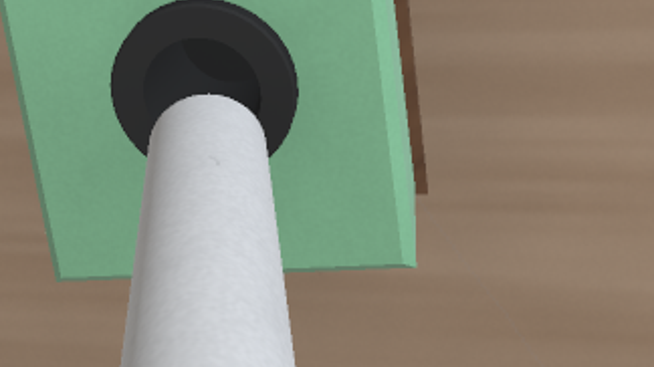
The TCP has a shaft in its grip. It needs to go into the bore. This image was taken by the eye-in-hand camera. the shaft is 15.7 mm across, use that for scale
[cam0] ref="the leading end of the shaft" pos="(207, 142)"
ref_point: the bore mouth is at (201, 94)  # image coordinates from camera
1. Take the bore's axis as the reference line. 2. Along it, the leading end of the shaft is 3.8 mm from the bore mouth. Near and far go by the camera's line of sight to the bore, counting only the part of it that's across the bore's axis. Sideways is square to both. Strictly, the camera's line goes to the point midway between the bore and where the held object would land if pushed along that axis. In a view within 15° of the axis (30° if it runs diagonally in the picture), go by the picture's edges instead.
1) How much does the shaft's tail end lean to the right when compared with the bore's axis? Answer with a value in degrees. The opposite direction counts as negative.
9
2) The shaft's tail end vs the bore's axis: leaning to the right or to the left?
Right
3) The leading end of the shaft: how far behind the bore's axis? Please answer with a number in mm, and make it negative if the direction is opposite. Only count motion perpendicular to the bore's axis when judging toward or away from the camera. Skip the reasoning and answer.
4
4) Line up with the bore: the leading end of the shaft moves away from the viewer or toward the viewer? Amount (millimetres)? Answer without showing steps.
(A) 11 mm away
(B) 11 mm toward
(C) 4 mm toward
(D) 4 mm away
C
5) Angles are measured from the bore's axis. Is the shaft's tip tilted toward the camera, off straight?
No.
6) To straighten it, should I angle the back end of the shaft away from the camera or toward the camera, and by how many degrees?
Away from the camera, 5 degrees
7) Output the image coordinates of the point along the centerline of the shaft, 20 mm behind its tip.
(207, 214)
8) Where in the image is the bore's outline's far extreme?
(179, 143)
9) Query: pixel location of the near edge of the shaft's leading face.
(223, 105)
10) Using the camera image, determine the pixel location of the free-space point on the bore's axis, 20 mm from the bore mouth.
(170, 158)
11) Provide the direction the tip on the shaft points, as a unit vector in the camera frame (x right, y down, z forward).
[-0.01, -0.24, 0.97]
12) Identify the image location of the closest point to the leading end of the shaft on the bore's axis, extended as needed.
(196, 105)
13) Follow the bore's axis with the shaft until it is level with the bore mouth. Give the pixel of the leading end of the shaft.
(212, 131)
